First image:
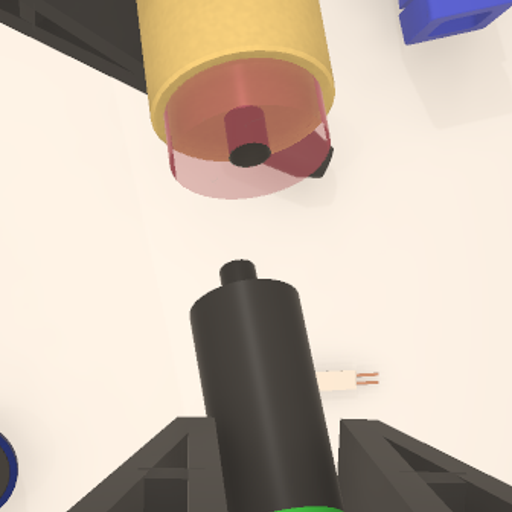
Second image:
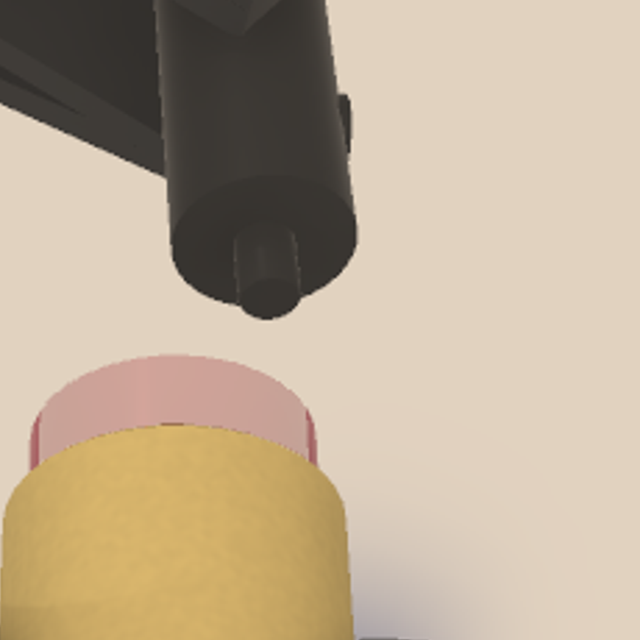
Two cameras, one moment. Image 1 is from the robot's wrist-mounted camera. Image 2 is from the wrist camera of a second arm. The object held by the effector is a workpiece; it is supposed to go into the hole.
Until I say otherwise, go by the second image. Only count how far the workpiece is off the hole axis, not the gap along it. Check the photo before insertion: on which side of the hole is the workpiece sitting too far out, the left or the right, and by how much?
The right, 6.5 mm
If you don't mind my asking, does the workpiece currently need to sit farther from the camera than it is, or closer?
farther
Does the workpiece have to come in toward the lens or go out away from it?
out
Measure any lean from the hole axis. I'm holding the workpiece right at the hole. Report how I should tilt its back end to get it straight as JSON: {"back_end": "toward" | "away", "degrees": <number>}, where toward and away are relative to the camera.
{"back_end": "toward", "degrees": 1.7}
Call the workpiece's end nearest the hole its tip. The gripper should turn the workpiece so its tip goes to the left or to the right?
So the tip goes to the left.
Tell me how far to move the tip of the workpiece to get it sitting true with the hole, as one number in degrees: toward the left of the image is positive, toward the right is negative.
2.3°
